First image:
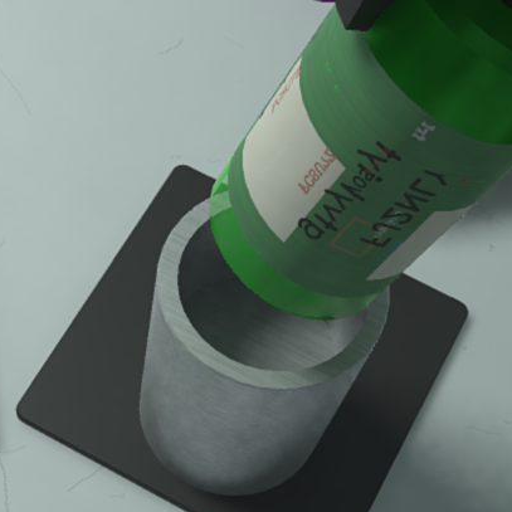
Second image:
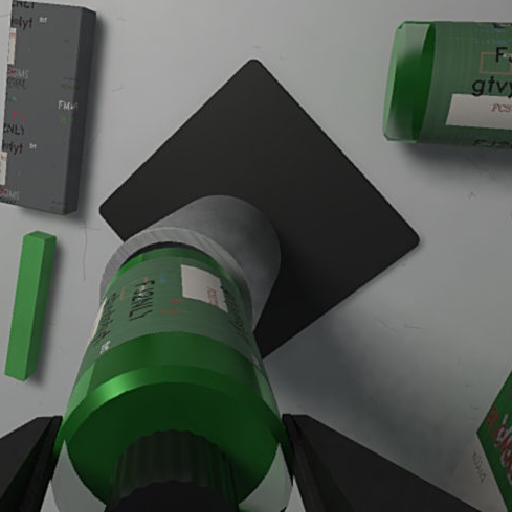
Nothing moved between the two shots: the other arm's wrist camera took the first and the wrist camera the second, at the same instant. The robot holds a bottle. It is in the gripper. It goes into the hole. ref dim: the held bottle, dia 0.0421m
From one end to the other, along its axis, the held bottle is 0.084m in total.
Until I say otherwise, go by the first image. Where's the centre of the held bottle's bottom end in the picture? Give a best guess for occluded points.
(295, 238)
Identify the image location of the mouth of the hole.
(273, 283)
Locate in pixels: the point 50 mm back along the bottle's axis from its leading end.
(435, 73)
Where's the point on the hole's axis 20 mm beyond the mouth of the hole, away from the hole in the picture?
(291, 233)
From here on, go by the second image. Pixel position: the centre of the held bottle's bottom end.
(172, 313)
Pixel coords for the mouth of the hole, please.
(173, 307)
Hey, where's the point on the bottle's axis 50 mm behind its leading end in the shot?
(172, 408)
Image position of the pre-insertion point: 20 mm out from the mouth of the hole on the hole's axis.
(152, 330)
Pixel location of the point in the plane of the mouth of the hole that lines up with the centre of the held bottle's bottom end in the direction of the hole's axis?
(183, 299)
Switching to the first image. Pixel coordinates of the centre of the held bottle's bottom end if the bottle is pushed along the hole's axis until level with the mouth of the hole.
(284, 269)
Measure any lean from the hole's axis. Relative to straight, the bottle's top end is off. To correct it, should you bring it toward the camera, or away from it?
toward
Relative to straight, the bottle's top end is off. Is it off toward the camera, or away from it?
away
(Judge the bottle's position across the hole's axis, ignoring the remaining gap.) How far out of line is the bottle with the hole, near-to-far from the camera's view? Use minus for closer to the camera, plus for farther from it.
+4.4 mm
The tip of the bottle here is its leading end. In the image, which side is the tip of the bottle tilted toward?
Left
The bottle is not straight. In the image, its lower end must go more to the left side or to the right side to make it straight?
right
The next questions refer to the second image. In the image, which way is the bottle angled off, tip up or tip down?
Tip up
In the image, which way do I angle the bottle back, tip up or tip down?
Tip down
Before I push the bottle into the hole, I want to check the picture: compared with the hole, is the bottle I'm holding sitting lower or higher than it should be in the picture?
higher
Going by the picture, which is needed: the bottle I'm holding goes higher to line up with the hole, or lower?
lower
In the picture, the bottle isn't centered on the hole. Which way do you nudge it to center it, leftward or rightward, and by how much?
Leftward, 3.5 mm
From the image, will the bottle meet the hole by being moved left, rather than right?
Yes
